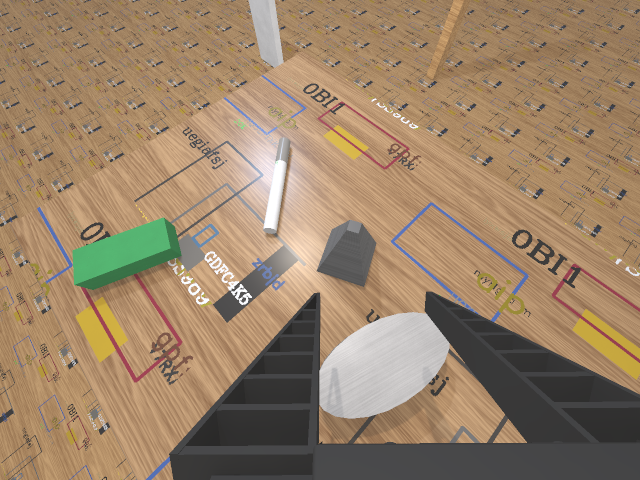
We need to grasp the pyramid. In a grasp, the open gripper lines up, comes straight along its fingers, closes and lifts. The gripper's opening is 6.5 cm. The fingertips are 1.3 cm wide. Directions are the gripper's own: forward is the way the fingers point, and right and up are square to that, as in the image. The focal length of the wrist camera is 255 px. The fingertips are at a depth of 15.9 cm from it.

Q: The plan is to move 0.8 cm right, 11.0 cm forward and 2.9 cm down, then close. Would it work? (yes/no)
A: no

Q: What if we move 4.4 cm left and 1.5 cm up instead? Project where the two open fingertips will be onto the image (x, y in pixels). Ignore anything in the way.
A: (248, 280) and (354, 279)

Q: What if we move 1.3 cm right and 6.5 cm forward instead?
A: (335, 269) and (410, 268)

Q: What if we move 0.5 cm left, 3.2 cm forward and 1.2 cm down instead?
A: (313, 298) and (400, 297)

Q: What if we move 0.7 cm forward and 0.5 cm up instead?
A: (320, 290) and (421, 289)
